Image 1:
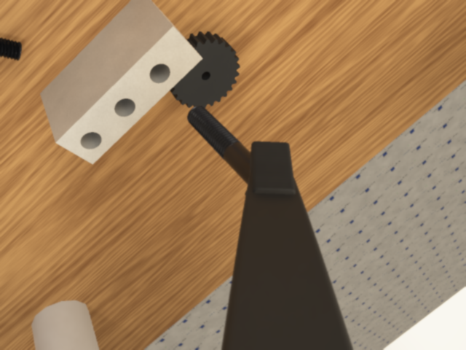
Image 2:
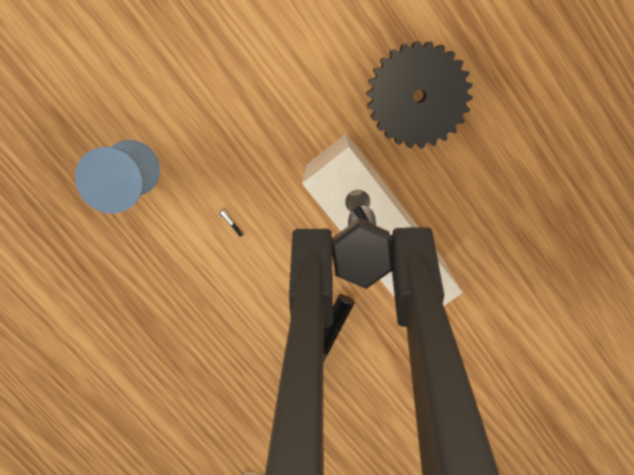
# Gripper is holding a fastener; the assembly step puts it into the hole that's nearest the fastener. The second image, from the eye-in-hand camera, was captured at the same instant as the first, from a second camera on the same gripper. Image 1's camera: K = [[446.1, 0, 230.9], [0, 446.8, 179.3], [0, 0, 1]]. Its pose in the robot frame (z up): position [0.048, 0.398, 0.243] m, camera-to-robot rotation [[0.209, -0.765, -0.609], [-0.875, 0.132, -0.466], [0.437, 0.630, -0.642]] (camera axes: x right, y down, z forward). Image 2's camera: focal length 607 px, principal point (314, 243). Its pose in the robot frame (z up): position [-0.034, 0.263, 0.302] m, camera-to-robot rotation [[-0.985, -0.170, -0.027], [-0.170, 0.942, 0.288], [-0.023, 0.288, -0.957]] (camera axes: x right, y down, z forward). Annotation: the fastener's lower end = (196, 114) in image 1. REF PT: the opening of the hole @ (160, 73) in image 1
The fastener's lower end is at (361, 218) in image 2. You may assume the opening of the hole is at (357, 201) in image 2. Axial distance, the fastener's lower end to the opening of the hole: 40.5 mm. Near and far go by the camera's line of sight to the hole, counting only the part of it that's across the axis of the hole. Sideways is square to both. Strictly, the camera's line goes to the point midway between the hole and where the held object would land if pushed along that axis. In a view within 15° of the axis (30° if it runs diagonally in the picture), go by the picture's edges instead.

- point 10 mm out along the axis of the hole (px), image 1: (166, 83)
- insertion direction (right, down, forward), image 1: [-0.44, -0.63, 0.64]
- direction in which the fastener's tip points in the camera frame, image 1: [-0.52, -0.57, 0.64]
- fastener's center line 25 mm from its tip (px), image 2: (362, 231)
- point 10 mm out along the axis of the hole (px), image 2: (358, 207)
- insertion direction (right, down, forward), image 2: [0.02, -0.29, 0.96]
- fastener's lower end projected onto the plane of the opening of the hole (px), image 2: (357, 195)
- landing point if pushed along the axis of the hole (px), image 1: (165, 71)
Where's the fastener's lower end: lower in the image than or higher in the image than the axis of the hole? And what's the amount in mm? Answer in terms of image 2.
3.0 mm higher
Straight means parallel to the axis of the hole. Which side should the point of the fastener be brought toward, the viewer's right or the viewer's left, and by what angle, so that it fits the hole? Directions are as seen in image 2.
The viewer's left, 3°
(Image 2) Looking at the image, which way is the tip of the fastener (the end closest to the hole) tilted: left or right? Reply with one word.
right
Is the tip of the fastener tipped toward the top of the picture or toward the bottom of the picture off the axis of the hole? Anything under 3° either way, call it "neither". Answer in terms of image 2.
down
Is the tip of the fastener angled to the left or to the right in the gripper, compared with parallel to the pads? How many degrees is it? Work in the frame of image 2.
3° right
